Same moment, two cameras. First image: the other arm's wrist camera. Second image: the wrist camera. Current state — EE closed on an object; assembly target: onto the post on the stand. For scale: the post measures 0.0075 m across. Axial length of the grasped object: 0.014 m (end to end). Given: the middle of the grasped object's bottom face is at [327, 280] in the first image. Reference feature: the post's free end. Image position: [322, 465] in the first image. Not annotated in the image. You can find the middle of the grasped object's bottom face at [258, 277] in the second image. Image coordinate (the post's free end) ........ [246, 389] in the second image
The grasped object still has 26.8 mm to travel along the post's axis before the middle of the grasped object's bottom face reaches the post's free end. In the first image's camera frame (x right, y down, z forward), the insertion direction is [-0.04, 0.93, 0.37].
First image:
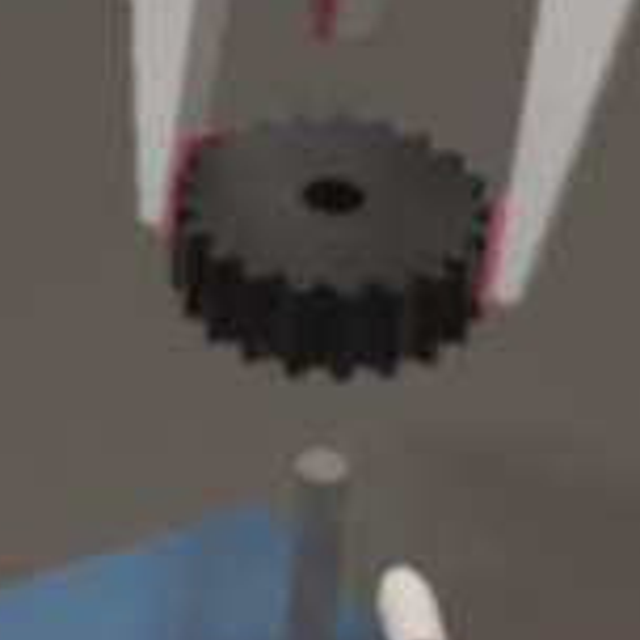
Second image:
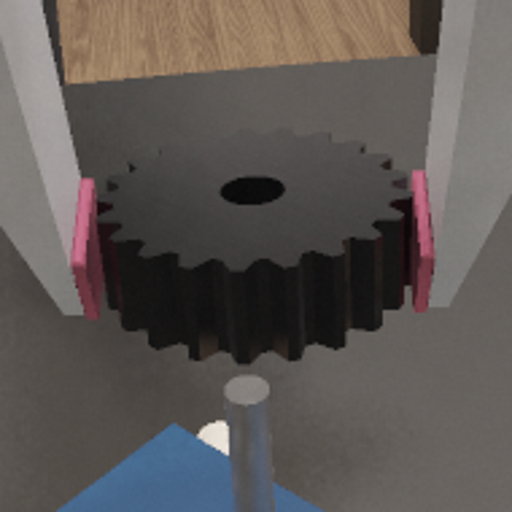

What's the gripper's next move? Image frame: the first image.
Tilt the object's upper end 5 degrees away from the camera, pivoting on its leading end. Move the object 0.0014 m right and 0.0062 m toward the camera. Then guide it straight on.

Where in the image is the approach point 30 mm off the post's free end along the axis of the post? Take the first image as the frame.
[336, 284]

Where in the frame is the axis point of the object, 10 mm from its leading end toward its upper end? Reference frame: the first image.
[331, 222]

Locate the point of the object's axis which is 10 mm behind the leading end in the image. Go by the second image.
[254, 217]

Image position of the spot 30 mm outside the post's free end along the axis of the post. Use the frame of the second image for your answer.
[238, 238]

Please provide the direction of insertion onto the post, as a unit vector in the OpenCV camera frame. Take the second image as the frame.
[0.02, 0.82, 0.57]

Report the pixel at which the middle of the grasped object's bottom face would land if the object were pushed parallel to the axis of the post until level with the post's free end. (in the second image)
[264, 412]

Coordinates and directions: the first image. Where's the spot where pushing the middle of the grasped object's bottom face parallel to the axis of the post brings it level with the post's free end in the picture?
[315, 438]
